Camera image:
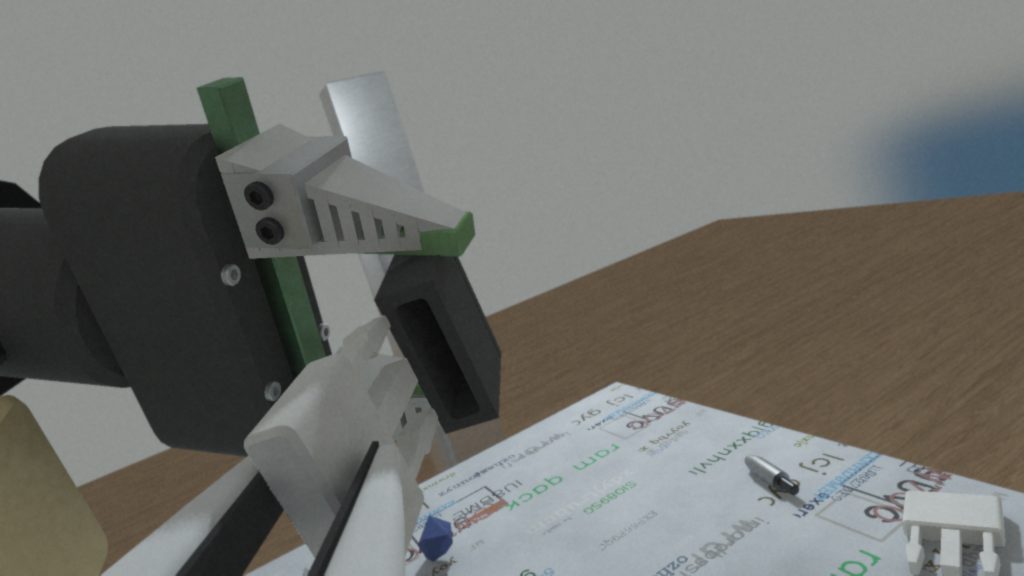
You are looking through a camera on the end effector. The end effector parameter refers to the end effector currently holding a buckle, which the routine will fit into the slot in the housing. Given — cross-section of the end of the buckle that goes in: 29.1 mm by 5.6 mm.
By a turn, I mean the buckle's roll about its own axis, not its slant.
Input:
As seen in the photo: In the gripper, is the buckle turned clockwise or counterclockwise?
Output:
counterclockwise
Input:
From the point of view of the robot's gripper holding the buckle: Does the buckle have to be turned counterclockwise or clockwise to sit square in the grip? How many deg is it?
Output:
22.6° clockwise
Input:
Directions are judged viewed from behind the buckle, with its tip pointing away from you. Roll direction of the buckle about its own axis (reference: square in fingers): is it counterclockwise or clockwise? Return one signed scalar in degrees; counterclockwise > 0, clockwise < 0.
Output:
+22.6
